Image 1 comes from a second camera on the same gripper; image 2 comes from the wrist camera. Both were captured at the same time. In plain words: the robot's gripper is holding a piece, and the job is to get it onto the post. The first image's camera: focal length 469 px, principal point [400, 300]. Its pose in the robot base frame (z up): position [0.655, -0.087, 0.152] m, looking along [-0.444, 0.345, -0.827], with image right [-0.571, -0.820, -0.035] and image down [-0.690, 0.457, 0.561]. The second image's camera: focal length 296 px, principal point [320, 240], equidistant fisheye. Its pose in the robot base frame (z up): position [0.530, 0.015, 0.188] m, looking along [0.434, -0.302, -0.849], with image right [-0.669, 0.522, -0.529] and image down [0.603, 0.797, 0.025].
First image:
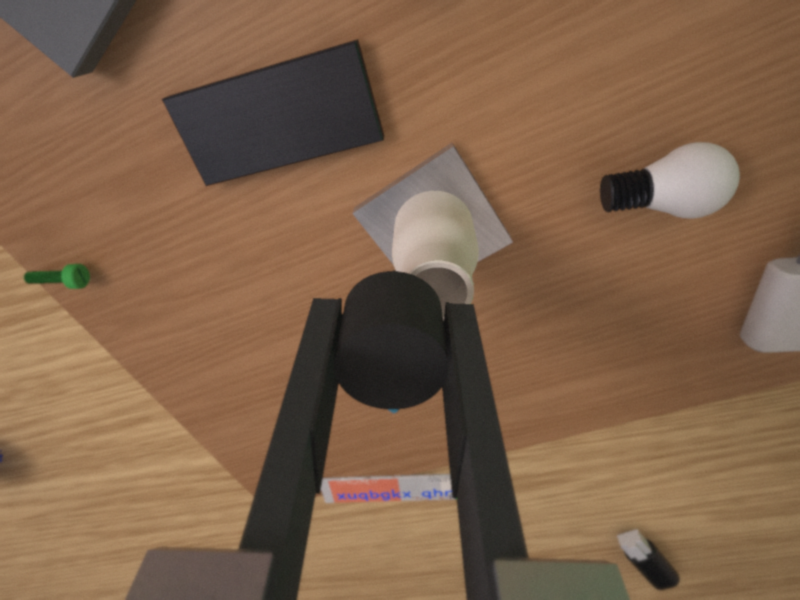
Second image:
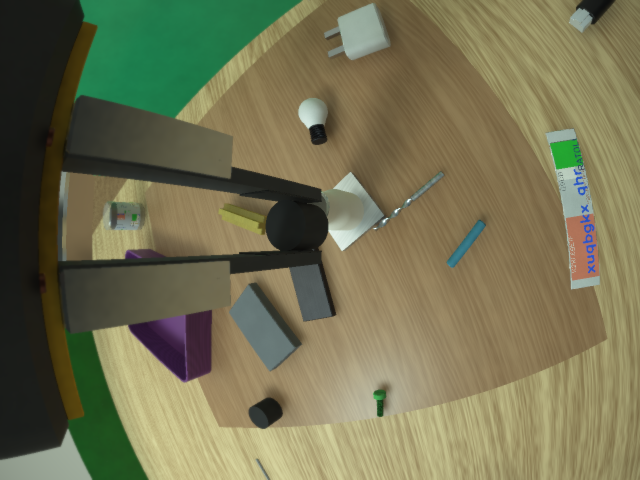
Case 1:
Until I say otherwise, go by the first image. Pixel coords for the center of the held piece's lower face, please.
[392, 312]
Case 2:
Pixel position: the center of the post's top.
[437, 293]
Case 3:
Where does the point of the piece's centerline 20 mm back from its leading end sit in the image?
[391, 364]
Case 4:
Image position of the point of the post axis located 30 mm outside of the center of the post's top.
[441, 369]
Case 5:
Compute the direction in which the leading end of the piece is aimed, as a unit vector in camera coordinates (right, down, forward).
[0.00, -0.56, 0.83]
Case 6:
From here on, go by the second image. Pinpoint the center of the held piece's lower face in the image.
[309, 227]
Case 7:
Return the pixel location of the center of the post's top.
[314, 207]
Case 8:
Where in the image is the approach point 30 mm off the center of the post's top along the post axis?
[281, 203]
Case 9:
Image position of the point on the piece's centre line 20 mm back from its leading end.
[286, 225]
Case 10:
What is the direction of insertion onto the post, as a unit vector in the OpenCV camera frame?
[0.53, -0.02, 0.85]
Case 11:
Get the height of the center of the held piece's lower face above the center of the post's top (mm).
8 mm
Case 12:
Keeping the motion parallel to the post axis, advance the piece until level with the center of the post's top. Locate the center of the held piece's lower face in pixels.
[316, 227]
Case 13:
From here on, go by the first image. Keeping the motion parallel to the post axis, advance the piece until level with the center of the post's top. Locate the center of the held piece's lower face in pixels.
[394, 295]
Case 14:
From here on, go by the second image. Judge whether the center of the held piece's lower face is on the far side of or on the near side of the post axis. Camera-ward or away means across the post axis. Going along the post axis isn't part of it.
near side
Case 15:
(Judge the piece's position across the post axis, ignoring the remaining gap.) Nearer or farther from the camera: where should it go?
farther
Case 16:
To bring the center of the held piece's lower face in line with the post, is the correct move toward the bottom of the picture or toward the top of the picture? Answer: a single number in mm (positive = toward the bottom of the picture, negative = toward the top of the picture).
-11
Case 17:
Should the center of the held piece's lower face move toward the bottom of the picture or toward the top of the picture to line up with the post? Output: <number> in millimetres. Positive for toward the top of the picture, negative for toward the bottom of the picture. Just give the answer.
+11
